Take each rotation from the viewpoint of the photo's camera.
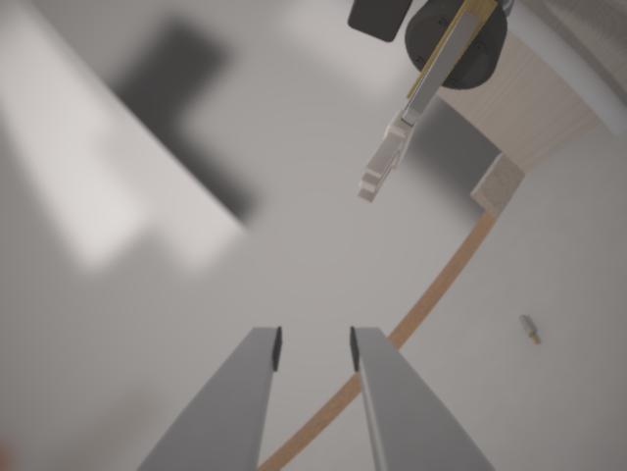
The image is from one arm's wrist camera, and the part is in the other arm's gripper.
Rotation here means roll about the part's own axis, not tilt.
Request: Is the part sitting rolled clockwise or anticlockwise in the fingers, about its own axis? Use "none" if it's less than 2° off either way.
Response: anticlockwise
